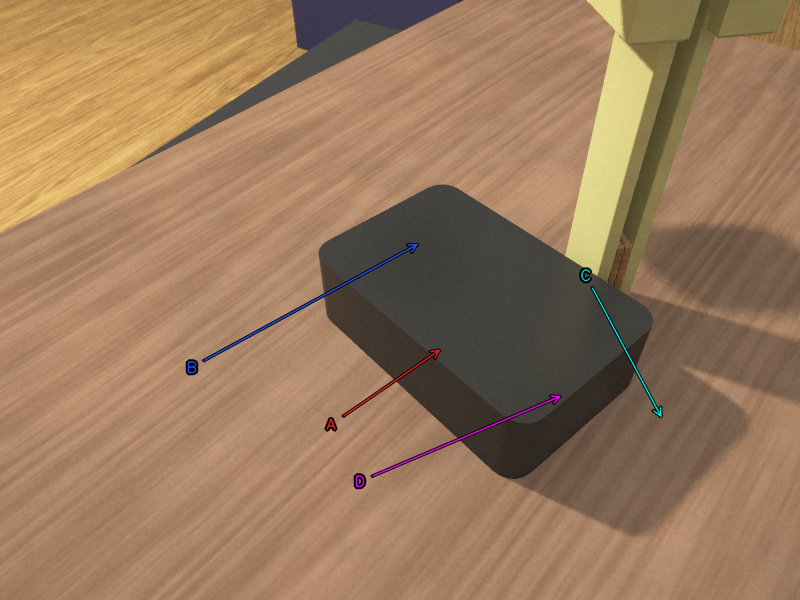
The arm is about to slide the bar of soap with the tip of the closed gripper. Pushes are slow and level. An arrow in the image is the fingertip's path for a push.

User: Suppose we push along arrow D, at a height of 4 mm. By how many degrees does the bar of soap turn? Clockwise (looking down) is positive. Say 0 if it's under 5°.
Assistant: -38
